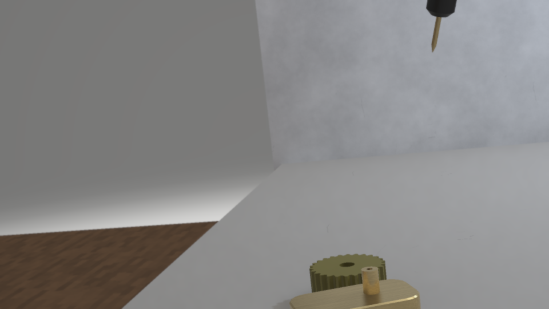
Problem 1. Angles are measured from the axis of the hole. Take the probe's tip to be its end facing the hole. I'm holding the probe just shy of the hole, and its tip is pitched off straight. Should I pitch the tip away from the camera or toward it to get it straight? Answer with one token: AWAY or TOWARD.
TOWARD
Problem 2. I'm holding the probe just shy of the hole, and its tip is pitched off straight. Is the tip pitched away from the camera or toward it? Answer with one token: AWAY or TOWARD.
AWAY
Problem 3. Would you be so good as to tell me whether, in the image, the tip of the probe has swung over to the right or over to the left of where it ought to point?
It has swung 13° over to the left.
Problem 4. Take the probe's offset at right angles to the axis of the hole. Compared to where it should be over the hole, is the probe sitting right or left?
right
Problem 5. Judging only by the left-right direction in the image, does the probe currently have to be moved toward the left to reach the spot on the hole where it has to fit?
Yes
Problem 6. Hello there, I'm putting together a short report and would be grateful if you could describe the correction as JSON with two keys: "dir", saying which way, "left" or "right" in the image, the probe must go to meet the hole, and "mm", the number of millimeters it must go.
{"dir": "left", "mm": 33}
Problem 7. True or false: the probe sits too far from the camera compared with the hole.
False
